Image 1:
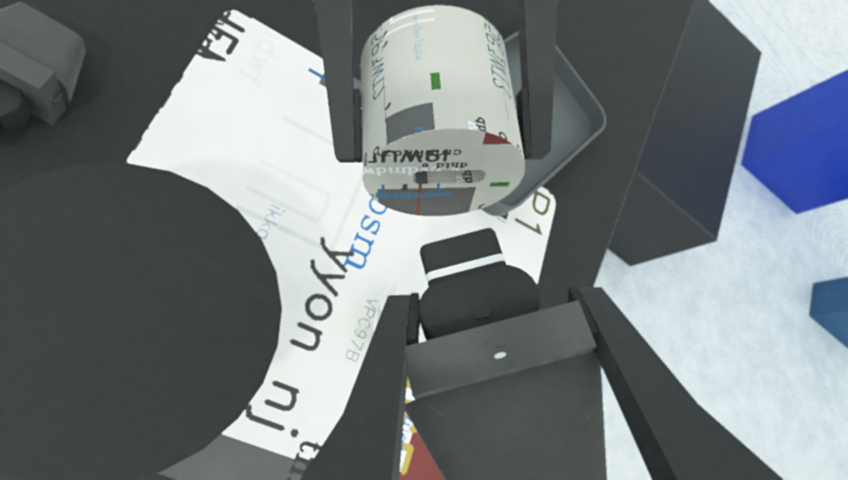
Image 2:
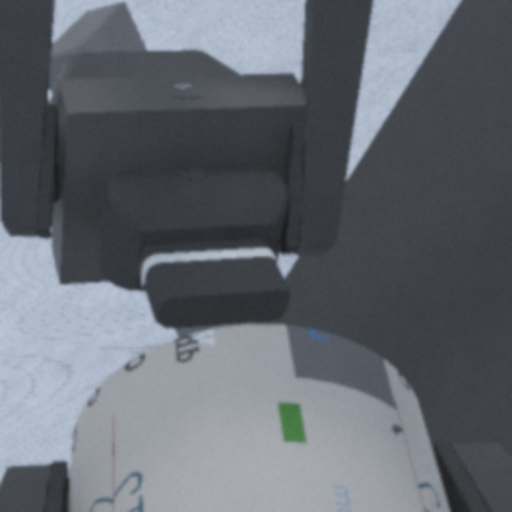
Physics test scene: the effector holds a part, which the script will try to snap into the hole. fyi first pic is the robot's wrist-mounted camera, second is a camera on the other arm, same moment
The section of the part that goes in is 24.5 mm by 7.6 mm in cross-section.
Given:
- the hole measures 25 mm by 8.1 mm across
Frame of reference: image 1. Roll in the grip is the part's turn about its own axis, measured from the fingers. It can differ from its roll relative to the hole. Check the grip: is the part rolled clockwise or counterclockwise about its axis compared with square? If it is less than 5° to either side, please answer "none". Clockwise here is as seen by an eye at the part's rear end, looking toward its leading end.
none
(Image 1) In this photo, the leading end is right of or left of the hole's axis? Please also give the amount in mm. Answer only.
right, 0.4 mm
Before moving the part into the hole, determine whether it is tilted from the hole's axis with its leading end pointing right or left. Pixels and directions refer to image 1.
left
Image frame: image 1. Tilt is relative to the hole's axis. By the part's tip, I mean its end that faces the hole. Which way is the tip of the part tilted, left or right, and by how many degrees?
Left, 10 degrees
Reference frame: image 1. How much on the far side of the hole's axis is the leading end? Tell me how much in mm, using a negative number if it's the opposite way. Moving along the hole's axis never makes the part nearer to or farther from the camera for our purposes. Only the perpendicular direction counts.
-5.7
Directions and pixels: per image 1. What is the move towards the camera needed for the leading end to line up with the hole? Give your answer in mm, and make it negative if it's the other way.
-5.7
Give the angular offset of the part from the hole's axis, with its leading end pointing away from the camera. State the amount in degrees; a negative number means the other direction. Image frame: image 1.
-1
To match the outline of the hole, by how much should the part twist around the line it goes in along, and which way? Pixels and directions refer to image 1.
Clockwise, 8°.
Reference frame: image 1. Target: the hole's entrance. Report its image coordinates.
(449, 177)
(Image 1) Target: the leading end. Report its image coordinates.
(456, 240)
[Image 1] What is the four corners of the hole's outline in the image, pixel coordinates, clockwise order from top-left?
(413, 171), (486, 169), (483, 182), (412, 184)
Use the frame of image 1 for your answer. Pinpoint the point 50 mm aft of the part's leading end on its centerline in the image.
(505, 400)
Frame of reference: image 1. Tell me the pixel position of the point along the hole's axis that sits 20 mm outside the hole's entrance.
(454, 228)
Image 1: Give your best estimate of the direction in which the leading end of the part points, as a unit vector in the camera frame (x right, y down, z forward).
[-0.24, -0.88, 0.42]
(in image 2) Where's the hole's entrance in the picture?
(234, 448)
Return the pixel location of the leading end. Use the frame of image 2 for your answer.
(224, 309)
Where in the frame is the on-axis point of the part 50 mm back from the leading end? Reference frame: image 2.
(162, 152)
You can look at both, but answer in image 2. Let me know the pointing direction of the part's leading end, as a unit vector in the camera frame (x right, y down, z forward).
[0.18, 0.69, -0.70]
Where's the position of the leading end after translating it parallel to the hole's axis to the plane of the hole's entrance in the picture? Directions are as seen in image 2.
(237, 424)
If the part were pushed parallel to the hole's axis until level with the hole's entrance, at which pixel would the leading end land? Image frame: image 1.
(449, 167)
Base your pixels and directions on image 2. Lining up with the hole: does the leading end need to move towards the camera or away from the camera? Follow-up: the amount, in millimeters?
away, 5.6 mm
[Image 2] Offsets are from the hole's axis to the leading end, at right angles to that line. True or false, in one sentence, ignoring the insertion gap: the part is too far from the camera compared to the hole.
False, it is not too far from the camera.
